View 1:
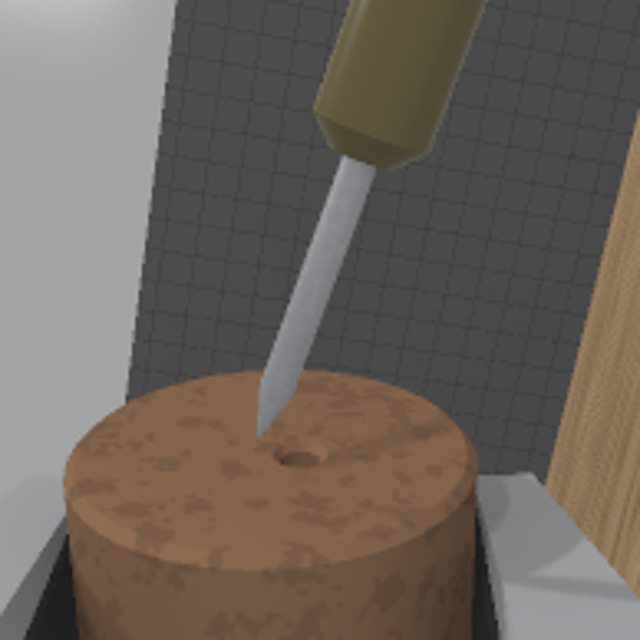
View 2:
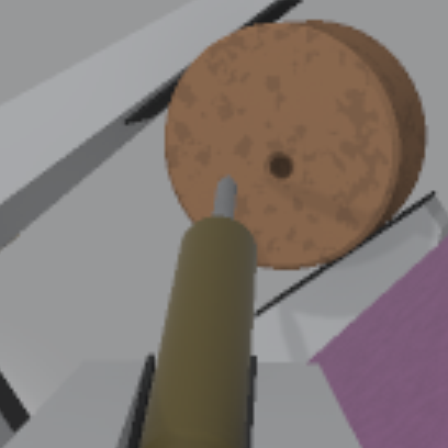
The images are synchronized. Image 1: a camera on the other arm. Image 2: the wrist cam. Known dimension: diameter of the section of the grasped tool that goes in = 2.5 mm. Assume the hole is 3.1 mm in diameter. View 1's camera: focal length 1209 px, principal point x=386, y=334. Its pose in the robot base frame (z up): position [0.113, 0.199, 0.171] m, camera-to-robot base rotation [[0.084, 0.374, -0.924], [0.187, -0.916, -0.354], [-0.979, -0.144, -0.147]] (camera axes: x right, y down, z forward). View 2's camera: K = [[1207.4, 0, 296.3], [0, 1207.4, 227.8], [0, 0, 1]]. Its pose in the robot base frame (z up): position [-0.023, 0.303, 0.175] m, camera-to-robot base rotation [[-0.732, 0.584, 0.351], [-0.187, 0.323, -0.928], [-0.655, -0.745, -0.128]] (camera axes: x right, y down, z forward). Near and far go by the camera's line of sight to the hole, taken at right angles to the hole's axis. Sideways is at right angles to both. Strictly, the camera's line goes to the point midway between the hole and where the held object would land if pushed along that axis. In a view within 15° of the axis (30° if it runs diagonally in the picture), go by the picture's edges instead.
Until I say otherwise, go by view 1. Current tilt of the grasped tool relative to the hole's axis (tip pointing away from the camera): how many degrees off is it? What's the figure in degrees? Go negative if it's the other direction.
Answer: -6
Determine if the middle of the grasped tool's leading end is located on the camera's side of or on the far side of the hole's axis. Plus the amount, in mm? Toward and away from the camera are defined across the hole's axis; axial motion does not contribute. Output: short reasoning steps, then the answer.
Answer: View 1: tip at x=259, y=436, hole at x=300, y=454
View 2: tip at x=228, y=176, hole at x=279, y=168
Let g be the gap along the axis, d the offset away from view 1's camera, and s the offset to the right in view 1
s ≈ -3.0 mm
In view 1 it looks 1.4 mm out along the axis: 0.89 g + 0.46 d + 0.01 s = 1.4
In view 2 it looks 6.4 mm out along the axis: 0.34 g - 0.9 d - 0.26 s = 6.4
Solving: g = 4.0 mm, d = -4.7 mm
Answer: 4.7 mm to the camera's side
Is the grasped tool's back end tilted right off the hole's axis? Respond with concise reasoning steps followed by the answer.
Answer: Tip at x=259, y=436
30 mm back along its center line: x=405, y=38
If it were straight, that would be at x=244, y=13
The difference has a component of 162.3 px right
At about 15.31 px/mm, that's 162.3 / 15.31 = 10.6 mm
Its back end leans asin(10.6 / 30) = 21° that way, so its tip points left
Answer: yes
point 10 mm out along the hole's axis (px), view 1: x=297, y=335
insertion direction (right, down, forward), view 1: [-0.01, 0.93, 0.37]
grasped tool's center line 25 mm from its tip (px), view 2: x=217, y=257
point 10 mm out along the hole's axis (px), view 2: x=253, y=179
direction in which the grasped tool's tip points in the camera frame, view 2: [-0.01, -0.39, 0.92]
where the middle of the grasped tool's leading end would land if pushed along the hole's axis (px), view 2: x=239, y=172
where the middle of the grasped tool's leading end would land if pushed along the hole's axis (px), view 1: x=261, y=485
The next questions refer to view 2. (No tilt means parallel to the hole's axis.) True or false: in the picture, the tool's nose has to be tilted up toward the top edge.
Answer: False
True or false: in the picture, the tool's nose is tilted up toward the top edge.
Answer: True
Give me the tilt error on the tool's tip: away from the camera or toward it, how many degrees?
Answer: Away from the camera, 12°
